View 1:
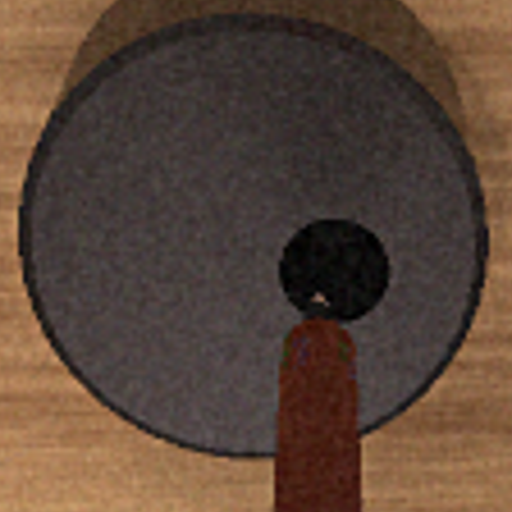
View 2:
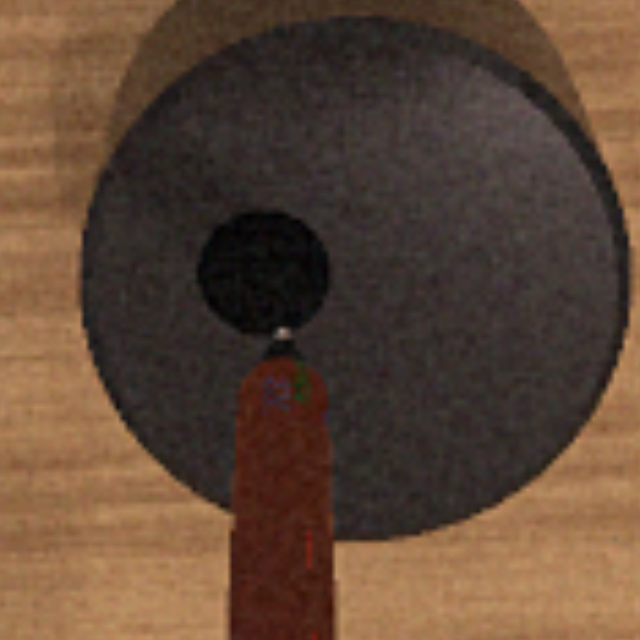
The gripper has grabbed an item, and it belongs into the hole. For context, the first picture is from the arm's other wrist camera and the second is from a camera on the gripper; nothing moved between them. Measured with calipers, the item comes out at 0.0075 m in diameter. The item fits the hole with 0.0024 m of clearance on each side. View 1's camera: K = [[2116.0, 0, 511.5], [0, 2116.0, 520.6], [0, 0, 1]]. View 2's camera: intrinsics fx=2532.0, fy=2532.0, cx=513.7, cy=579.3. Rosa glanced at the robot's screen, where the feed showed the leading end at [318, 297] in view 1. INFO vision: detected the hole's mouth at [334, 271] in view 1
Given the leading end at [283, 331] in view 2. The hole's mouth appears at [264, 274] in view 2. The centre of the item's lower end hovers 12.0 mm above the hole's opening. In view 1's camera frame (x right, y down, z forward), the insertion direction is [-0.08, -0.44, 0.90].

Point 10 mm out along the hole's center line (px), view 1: [335, 302]
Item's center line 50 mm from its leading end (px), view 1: [318, 496]
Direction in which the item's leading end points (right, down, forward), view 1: [-0.08, -0.43, 0.90]
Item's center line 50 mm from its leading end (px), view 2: [282, 572]
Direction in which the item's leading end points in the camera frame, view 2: [-0.08, -0.43, 0.90]
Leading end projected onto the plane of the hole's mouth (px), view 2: [283, 287]
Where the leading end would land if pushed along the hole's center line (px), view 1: [319, 260]

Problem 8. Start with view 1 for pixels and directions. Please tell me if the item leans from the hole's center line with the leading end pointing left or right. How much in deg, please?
0.0°

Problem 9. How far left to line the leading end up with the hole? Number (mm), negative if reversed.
-2

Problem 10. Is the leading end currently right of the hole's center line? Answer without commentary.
No

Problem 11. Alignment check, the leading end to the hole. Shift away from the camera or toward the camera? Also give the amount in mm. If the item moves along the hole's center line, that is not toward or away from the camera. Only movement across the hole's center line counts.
Away, 1 mm

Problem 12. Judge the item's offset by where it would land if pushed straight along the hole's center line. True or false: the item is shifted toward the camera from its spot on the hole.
True

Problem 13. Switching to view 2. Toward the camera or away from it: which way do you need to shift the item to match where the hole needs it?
Toward

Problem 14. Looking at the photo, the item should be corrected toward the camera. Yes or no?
Yes
